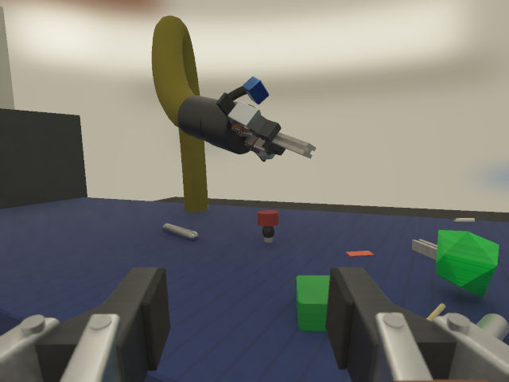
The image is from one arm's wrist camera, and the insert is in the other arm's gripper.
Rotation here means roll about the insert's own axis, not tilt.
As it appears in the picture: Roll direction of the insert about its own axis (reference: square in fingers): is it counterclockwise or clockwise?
counterclockwise

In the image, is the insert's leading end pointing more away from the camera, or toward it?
toward

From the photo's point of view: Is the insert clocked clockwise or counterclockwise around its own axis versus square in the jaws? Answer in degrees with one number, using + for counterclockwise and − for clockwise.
+18

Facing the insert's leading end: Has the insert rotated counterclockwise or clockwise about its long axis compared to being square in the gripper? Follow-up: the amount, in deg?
counterclockwise, 18°

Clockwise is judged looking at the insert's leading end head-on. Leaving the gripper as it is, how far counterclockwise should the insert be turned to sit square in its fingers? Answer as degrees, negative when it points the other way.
-18
